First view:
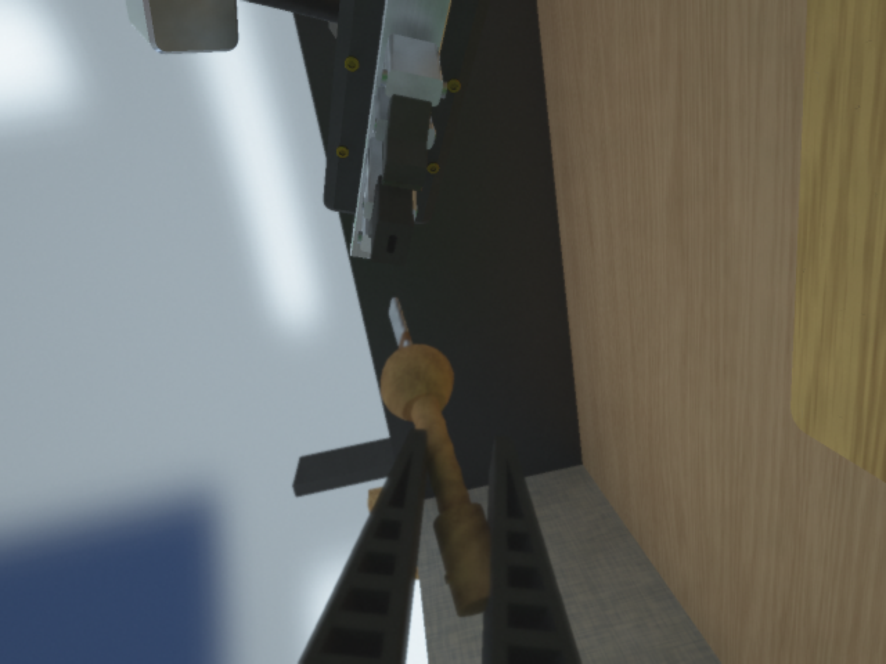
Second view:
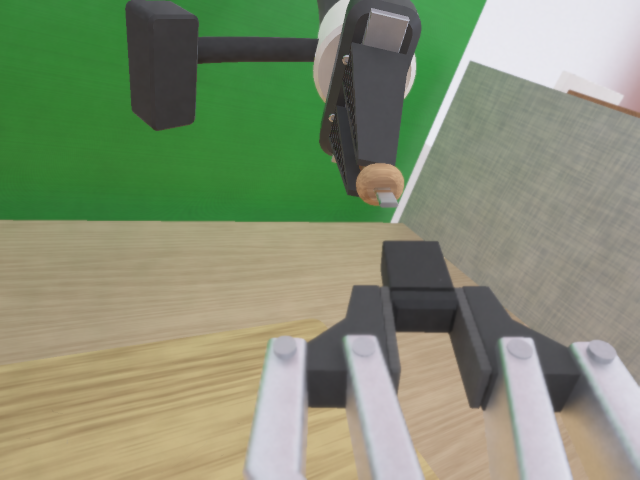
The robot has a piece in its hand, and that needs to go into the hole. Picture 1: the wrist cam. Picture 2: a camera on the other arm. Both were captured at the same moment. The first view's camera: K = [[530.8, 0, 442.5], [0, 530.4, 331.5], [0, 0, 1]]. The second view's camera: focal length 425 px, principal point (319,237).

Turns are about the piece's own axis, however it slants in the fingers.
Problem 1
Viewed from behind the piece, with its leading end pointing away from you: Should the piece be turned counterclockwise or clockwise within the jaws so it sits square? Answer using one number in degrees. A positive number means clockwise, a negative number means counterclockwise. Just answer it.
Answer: -12.6
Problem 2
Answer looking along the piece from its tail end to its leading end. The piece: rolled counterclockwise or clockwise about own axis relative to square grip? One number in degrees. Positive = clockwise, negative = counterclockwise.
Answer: 12.6
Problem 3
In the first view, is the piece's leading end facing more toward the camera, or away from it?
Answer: away
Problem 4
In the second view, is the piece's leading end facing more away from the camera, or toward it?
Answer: toward
